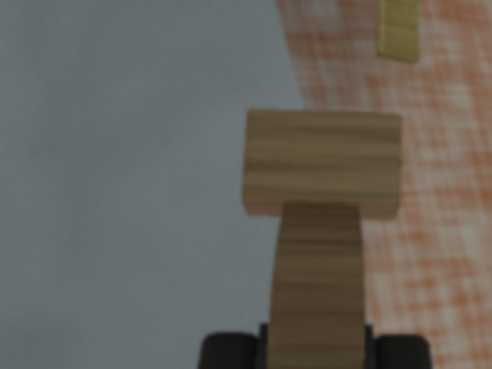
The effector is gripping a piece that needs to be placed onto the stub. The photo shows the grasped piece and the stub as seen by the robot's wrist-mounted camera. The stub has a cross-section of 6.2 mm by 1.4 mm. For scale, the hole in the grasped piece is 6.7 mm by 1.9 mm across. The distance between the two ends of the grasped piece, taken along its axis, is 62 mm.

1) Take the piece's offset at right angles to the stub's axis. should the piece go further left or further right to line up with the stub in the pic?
further right
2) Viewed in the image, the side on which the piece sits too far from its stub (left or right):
Left
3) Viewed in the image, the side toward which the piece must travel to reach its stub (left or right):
Right
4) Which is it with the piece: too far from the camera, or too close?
Too close to the camera, 2.1 mm.
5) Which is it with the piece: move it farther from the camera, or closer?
Move it farther from the camera, 2.1 mm.
